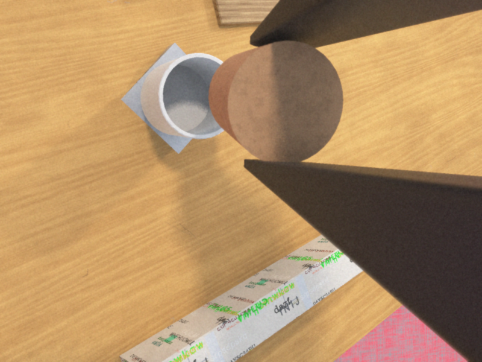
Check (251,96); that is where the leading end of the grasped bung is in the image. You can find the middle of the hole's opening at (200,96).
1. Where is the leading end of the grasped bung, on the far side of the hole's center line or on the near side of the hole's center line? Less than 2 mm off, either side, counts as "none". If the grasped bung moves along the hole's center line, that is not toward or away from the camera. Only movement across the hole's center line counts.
Far side

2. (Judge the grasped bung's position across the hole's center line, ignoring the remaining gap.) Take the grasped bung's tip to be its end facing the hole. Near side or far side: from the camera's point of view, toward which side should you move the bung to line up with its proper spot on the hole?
Near side

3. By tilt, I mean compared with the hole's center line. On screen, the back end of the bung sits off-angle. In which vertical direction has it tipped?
Down

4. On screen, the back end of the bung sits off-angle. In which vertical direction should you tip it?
Up

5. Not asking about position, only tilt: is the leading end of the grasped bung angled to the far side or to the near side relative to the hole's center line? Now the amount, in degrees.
Far side, 8 degrees

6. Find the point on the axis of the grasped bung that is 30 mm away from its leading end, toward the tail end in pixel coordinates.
(279,102)

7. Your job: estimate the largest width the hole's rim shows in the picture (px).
78 px

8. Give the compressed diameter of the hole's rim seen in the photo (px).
73 px

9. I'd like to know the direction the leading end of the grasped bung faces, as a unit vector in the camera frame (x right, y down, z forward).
[-0.26, -0.23, 0.94]

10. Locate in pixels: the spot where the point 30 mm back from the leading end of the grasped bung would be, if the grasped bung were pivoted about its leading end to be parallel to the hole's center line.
(291,92)

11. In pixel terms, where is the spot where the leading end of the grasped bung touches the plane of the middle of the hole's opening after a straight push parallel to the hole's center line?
(212,99)

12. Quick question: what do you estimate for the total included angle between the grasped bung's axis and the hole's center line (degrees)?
9 degrees
